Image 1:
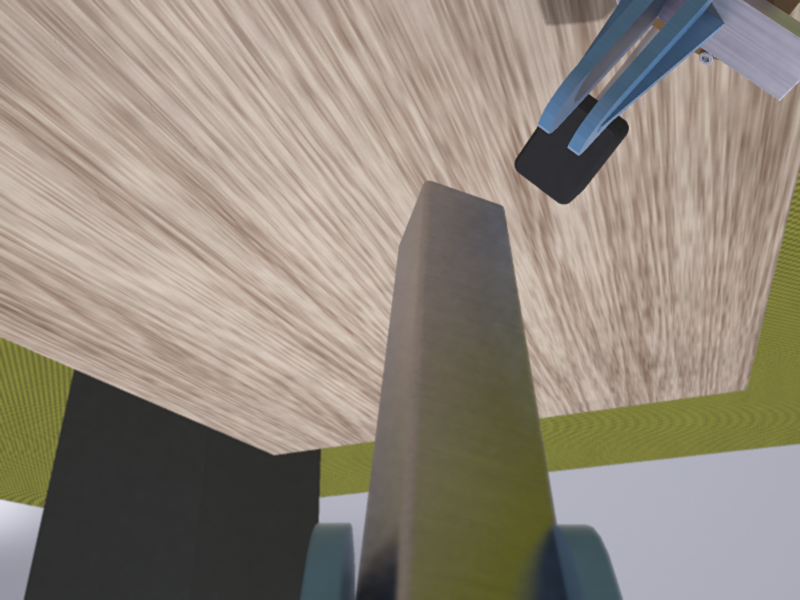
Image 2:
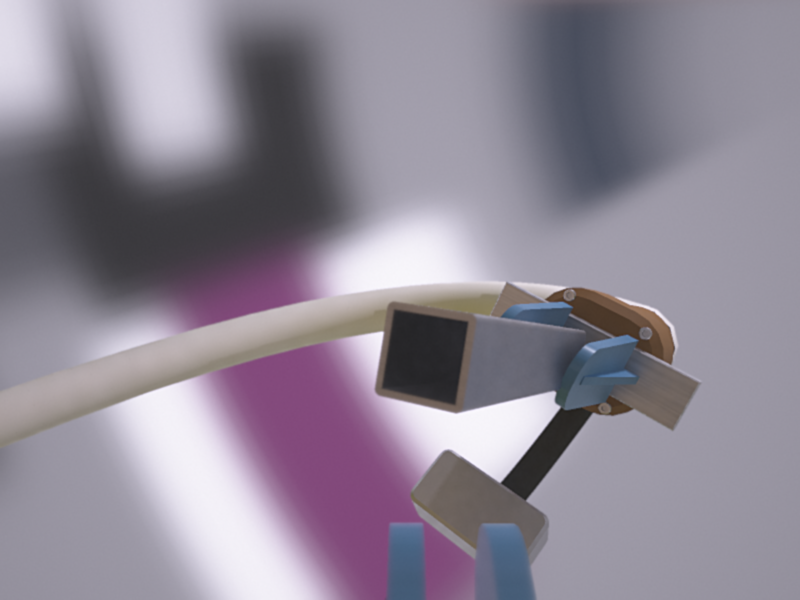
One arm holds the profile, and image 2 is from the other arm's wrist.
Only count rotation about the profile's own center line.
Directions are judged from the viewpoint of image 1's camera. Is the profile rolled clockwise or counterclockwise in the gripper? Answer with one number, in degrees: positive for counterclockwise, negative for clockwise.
-19

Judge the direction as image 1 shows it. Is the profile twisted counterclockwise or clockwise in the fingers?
Clockwise
